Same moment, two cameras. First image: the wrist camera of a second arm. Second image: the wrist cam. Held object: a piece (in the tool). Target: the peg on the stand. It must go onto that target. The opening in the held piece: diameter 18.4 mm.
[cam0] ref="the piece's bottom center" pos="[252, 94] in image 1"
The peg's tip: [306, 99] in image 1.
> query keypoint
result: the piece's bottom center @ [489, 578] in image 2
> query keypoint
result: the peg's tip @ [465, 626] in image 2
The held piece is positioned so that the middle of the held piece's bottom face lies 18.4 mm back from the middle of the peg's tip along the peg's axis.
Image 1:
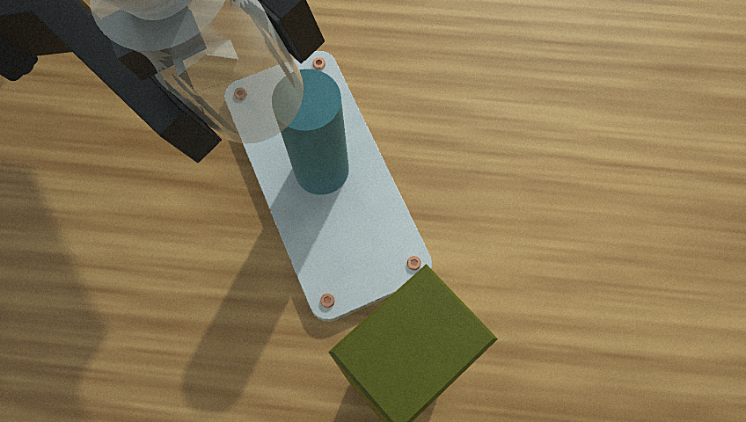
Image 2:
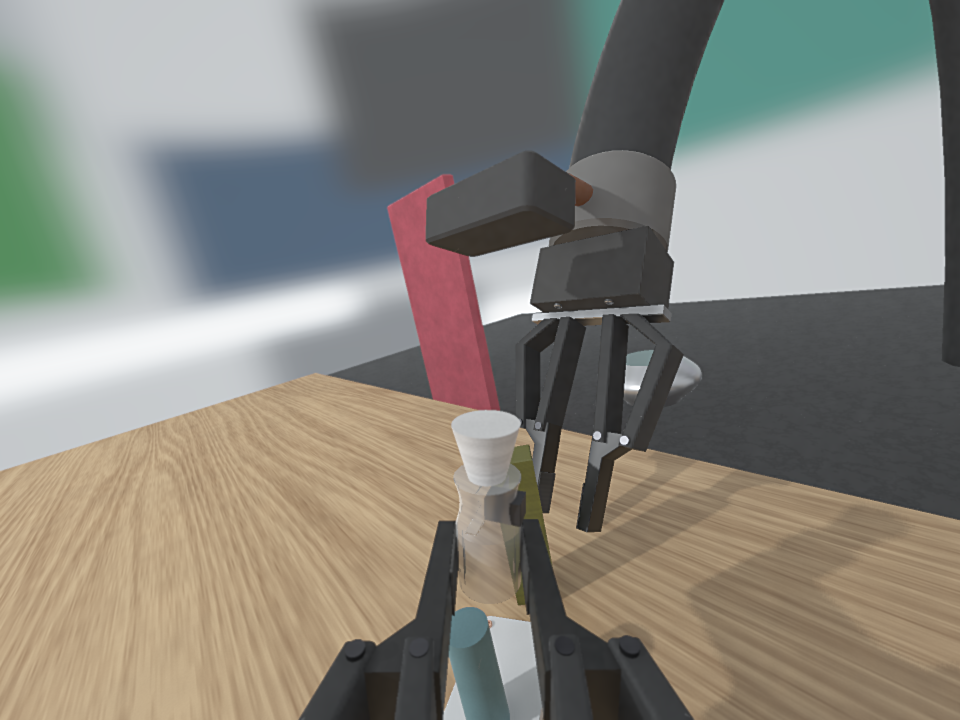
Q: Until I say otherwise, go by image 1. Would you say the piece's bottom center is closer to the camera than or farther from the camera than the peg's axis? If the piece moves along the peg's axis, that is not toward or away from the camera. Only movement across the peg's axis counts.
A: closer

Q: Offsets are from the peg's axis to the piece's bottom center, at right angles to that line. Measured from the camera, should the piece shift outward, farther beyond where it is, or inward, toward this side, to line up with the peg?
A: Outward

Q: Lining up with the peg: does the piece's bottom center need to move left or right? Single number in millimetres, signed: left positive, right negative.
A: -11

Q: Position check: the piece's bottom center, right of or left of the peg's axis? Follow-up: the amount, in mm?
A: 11 mm left

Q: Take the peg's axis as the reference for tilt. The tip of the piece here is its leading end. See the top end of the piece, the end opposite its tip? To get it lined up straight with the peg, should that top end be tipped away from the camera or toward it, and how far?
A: Away from the camera, 3 degrees.

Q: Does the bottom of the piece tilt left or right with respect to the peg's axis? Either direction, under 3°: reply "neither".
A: right

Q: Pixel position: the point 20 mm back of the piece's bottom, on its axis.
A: [215, 49]

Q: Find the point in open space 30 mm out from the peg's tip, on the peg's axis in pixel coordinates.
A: [290, 24]

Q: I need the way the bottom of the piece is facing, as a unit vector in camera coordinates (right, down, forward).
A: [0.15, 0.23, 0.96]

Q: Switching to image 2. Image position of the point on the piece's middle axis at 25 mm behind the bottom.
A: [488, 517]

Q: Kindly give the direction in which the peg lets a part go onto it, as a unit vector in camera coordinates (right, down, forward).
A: [0.20, 0.96, 0.21]

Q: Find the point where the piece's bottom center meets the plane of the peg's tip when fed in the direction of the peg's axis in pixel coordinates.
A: [499, 620]

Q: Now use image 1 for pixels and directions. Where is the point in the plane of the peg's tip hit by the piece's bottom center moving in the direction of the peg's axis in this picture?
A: [267, 132]
